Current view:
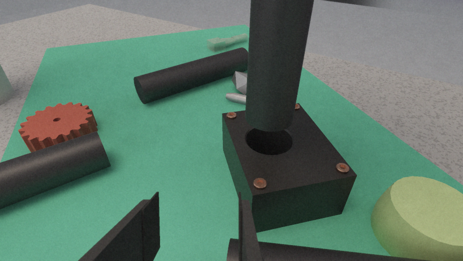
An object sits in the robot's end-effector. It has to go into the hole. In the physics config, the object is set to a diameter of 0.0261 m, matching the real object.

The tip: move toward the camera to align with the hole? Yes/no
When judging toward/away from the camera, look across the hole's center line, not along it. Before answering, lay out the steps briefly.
Tip at [268, 117], hole at [269, 138]
Gap along the axis ≈ 19.3 mm
Pushed straight in, it lands at [266, 144]
Its miss has a component of 6.0 px toward the camera
Scale that way ≈ 1.06 px/mm
Offset = 6.0 / 1.06 = 5.7 mm
Answer: No
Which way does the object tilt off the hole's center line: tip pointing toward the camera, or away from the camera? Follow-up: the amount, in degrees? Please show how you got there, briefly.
If it were straight, the object would be seen about 55° from end-on
It's seen about 56° from end-on
Its tail end leans 56 - 55 = 1° away from the camera, so its tip points toward the camera
Answer: Toward, 1 degree
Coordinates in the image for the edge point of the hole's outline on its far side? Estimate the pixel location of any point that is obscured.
[270, 124]
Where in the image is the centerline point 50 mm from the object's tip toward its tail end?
[279, 23]
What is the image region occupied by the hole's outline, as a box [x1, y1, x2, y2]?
[246, 124, 292, 153]
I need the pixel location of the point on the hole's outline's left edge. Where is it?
[246, 135]
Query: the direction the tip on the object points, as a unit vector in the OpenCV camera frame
[-0.01, 0.80, 0.60]
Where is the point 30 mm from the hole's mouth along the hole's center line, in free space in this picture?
[273, 95]
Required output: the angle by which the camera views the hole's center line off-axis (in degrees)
51 degrees
